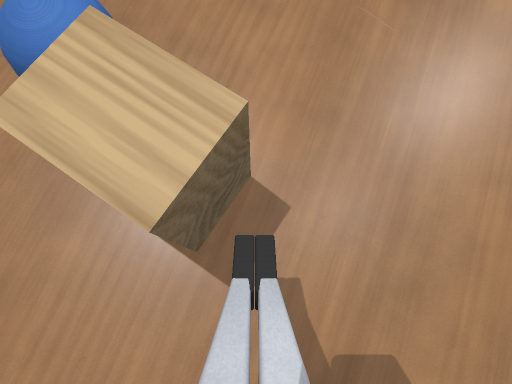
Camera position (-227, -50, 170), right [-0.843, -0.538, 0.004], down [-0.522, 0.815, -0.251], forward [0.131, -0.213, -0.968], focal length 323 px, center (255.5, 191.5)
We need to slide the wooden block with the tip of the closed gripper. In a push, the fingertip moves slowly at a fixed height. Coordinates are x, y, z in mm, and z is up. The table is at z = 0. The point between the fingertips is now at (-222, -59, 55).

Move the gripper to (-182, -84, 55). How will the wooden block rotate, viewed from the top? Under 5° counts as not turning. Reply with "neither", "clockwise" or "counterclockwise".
counterclockwise

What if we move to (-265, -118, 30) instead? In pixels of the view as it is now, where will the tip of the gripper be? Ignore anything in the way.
(406, 190)

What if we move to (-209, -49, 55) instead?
(208, 250)
